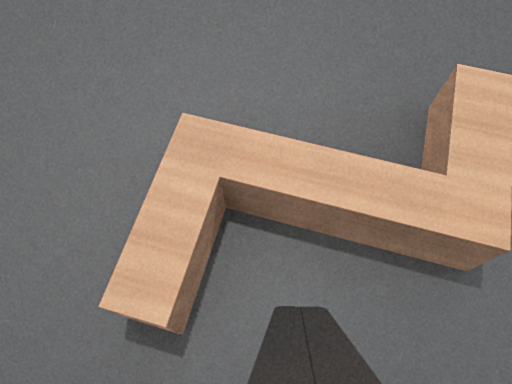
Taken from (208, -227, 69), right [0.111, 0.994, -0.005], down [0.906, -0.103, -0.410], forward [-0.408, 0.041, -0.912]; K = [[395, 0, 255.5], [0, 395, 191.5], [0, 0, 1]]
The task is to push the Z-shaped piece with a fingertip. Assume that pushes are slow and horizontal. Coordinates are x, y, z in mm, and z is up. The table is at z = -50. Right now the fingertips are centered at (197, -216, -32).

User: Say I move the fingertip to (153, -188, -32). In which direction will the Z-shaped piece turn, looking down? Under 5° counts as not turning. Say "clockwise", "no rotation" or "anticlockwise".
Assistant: anticlockwise

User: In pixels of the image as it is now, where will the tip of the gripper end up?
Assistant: (367, 151)

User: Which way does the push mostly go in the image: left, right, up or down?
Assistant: up

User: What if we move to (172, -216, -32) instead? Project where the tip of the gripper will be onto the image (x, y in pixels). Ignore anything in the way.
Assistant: (285, 223)

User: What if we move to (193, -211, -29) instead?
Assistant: (318, 297)

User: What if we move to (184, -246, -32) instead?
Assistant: (172, 276)

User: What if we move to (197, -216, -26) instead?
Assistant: (301, 312)
